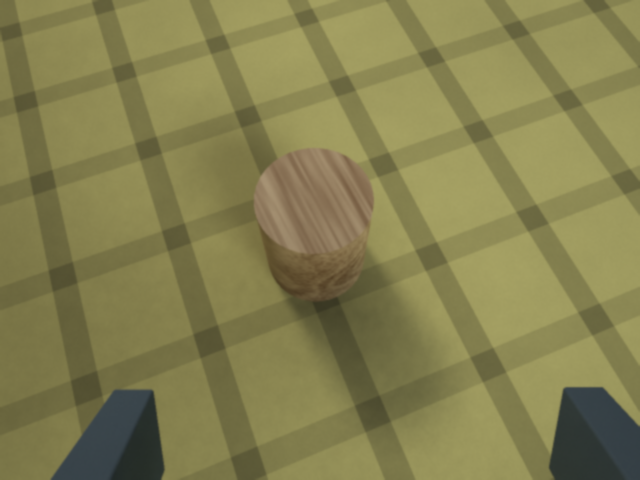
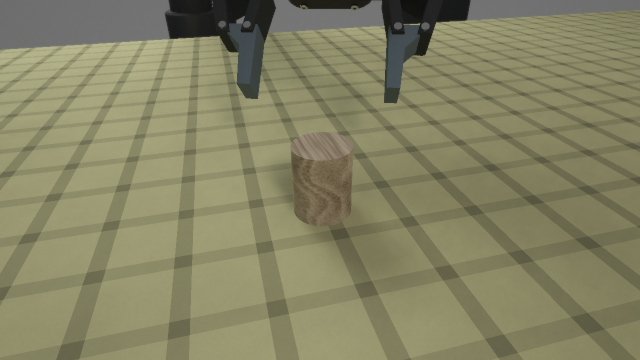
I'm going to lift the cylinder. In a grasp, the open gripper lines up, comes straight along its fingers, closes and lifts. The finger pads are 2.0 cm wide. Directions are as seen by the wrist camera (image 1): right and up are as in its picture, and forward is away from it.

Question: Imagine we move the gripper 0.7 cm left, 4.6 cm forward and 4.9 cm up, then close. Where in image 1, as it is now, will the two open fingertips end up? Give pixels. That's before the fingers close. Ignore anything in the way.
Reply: (183, 198) and (458, 196)

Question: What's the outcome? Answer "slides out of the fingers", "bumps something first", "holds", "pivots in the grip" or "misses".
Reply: holds

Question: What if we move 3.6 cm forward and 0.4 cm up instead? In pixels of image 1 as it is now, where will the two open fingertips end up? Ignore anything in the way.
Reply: (201, 366) and (494, 364)

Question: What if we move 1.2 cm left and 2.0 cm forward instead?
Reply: (134, 401) and (467, 399)

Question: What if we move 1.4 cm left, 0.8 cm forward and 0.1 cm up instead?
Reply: (103, 413) and (470, 411)
